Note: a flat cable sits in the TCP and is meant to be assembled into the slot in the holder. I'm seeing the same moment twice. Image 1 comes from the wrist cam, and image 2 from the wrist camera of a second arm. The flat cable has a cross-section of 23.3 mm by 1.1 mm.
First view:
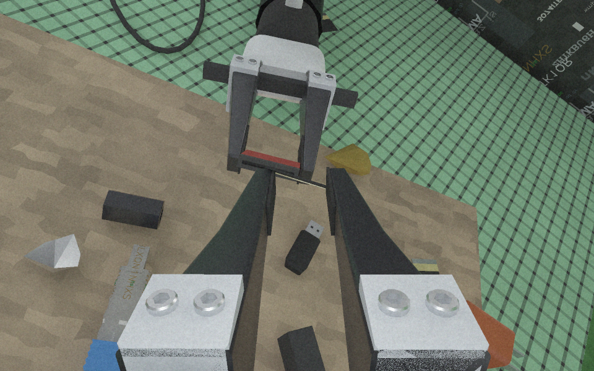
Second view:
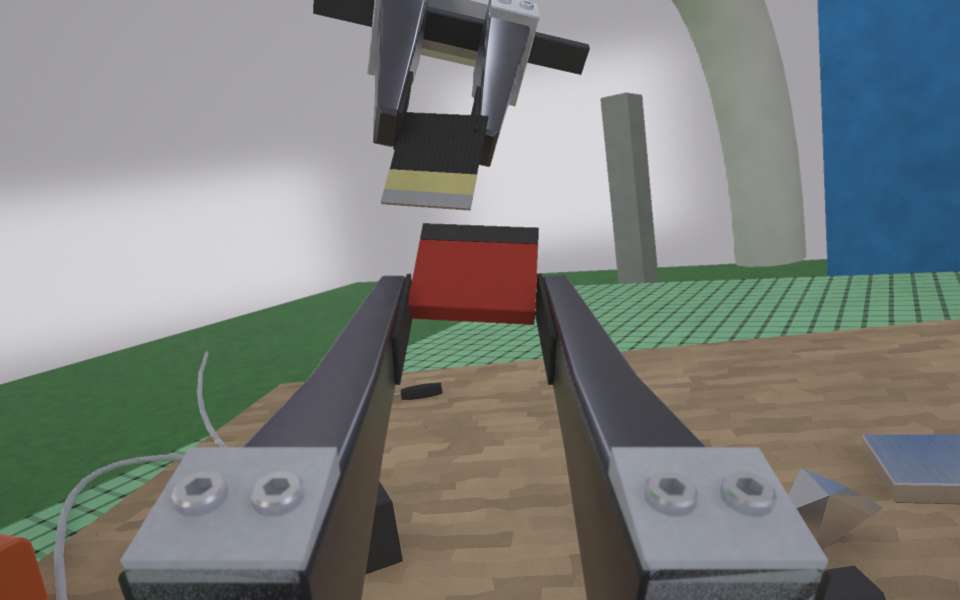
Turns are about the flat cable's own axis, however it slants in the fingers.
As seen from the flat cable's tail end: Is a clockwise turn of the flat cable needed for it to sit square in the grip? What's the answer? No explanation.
no

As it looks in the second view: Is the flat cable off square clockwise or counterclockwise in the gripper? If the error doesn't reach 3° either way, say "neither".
counterclockwise

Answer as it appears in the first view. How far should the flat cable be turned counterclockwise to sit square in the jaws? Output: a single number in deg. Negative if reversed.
18

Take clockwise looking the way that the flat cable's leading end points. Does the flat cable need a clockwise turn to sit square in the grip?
no
